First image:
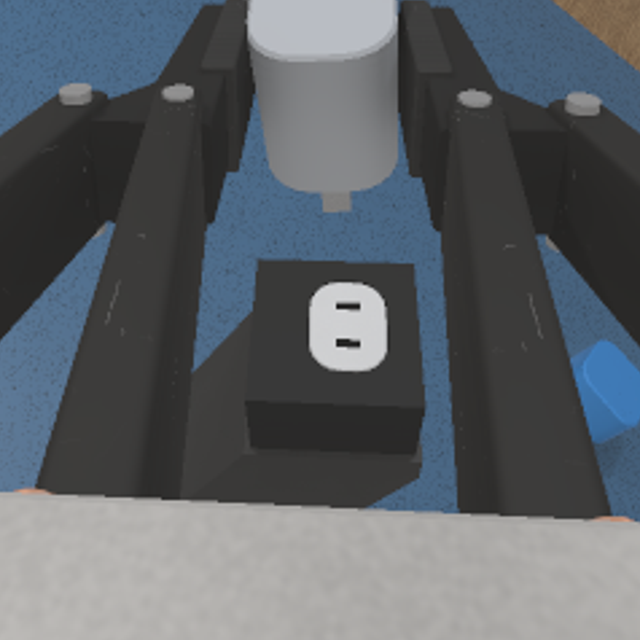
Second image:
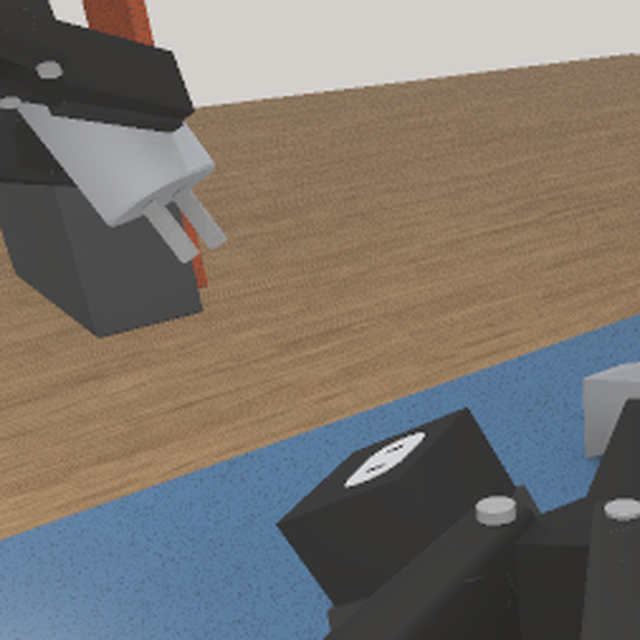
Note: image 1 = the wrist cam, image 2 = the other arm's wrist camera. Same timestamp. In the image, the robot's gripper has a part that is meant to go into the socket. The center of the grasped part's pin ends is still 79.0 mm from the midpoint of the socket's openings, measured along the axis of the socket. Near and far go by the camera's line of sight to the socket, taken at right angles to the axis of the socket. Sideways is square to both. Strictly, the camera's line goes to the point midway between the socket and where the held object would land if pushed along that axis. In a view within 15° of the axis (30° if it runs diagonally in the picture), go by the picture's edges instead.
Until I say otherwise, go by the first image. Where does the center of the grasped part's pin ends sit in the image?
[337, 188]
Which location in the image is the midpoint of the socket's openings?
[348, 324]
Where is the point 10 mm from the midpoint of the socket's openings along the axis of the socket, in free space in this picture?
[349, 307]
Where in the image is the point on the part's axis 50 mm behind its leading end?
[323, 23]
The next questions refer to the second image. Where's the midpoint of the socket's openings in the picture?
[385, 458]
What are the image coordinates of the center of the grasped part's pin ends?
[206, 251]
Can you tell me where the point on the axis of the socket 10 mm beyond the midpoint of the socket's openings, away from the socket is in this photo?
[368, 432]
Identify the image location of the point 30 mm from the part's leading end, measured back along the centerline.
[134, 157]
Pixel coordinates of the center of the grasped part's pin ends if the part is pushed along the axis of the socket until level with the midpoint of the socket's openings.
[357, 478]
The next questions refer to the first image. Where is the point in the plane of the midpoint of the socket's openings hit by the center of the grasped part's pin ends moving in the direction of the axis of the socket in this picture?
[331, 354]
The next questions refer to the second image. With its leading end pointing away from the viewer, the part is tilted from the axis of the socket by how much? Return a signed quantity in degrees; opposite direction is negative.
-3
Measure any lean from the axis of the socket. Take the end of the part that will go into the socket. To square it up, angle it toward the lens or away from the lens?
Away from the lens
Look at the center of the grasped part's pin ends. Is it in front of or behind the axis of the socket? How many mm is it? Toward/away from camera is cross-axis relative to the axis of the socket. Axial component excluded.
In front, 4 mm
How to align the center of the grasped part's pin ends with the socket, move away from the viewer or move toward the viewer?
Away
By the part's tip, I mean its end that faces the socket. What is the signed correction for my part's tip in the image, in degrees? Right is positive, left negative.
-4°
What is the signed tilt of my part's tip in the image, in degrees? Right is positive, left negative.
4°
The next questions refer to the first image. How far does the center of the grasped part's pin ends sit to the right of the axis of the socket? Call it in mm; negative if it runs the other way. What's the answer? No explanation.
-5
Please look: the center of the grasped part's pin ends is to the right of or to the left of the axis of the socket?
Left
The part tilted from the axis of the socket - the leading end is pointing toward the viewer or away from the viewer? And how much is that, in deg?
Away, 1 deg
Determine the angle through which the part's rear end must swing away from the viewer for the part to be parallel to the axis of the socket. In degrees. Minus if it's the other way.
1
